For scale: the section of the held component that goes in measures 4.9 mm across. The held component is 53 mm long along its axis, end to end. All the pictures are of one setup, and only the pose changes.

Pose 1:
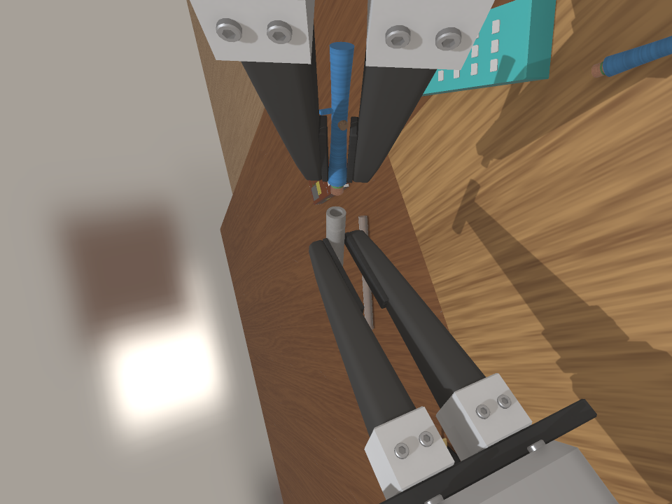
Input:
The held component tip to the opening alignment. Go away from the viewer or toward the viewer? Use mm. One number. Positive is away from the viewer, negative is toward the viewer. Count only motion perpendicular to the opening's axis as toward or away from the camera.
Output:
1.5
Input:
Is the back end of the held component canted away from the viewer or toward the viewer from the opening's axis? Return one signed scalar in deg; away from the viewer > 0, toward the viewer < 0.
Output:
0
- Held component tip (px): (336, 191)
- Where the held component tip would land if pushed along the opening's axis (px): (336, 214)
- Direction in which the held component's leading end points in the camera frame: [-0.03, 0.71, 0.70]

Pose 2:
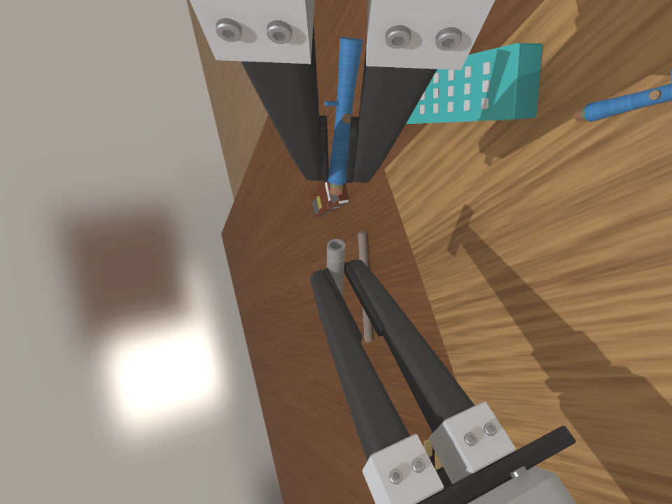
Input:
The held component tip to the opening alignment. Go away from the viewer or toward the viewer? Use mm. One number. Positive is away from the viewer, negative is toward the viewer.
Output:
1.0
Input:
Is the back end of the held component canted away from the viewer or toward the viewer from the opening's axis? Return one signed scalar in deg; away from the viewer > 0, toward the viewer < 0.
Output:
11
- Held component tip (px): (335, 192)
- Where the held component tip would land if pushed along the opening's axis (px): (333, 246)
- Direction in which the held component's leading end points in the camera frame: [-0.10, 0.83, 0.56]

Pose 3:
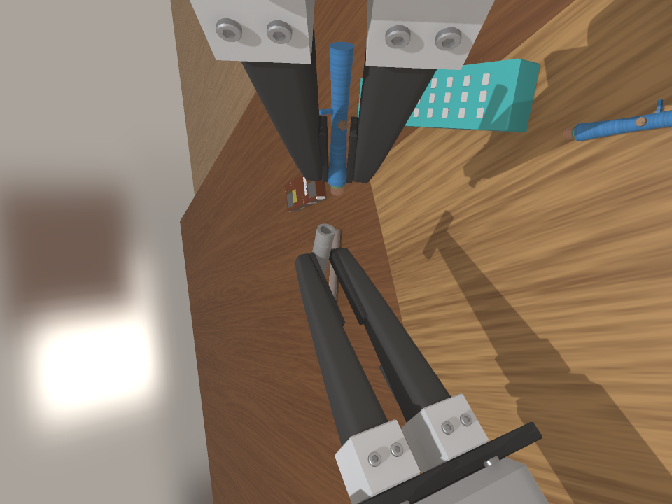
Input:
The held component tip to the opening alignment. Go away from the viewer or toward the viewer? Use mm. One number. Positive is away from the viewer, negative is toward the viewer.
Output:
3.8
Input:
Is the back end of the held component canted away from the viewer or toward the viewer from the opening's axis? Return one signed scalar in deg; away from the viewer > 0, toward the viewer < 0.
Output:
-2
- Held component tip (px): (336, 191)
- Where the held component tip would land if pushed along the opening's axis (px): (327, 235)
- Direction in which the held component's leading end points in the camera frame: [-0.03, 0.71, 0.70]

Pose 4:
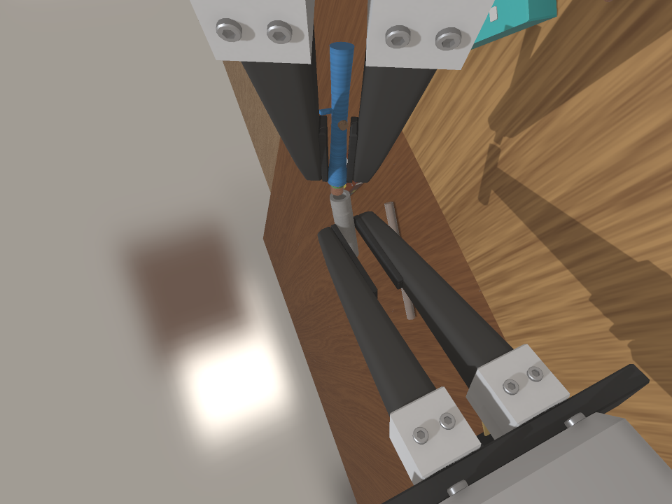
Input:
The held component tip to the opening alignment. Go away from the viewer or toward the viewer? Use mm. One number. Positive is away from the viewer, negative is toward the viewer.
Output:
1.1
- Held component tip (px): (336, 191)
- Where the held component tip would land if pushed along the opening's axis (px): (337, 197)
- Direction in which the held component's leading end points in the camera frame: [-0.03, 0.71, 0.70]

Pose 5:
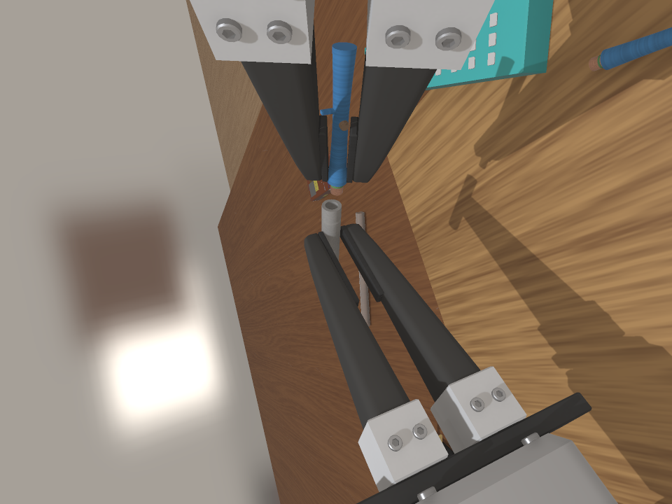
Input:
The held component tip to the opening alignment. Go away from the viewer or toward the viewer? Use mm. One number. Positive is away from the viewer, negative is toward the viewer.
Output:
2.6
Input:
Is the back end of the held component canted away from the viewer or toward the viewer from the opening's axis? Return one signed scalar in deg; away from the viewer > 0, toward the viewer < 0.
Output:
0
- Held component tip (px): (336, 191)
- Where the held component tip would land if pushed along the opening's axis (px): (335, 209)
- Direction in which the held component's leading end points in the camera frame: [-0.05, 0.71, 0.70]

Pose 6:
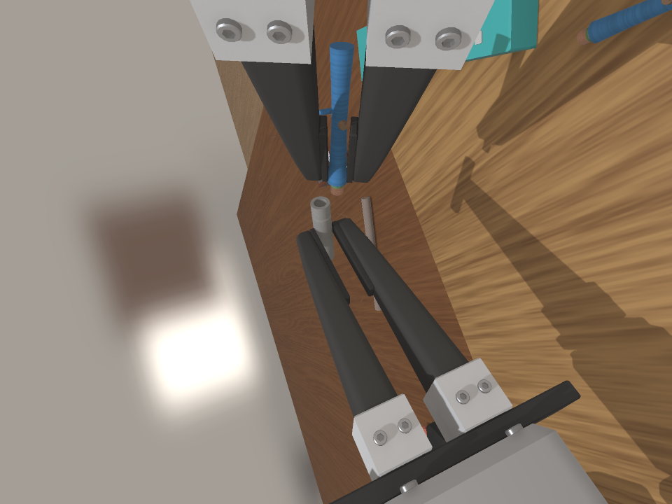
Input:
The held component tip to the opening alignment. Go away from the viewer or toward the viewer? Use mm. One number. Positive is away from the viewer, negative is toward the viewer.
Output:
4.4
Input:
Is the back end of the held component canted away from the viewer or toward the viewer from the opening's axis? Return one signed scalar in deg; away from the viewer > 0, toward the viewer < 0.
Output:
3
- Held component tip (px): (336, 191)
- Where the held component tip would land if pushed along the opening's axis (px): (338, 208)
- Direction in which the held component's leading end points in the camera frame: [-0.03, 0.71, 0.70]

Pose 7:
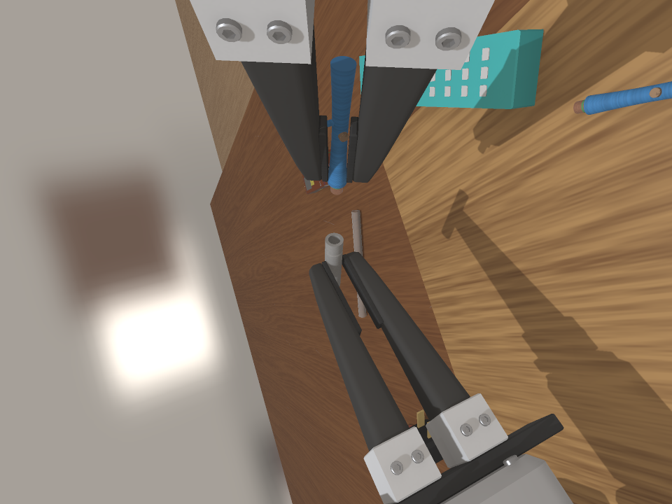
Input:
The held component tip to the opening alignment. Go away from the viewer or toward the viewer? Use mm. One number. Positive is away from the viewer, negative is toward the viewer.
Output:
-1.7
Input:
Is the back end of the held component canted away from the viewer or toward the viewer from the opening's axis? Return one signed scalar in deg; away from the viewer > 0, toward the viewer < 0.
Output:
-7
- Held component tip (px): (336, 190)
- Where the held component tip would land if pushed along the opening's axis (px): (334, 236)
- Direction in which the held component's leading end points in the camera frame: [-0.04, 0.55, 0.84]

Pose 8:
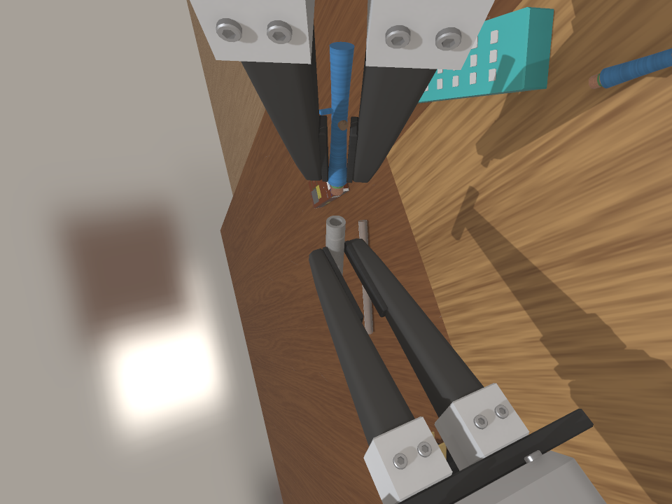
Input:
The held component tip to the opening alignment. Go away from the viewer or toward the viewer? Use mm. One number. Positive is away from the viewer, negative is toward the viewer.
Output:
0.0
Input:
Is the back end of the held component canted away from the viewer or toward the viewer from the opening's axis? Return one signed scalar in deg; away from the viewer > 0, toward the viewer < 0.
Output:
0
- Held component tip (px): (336, 191)
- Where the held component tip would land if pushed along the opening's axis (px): (335, 221)
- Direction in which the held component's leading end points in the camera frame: [-0.03, 0.71, 0.70]
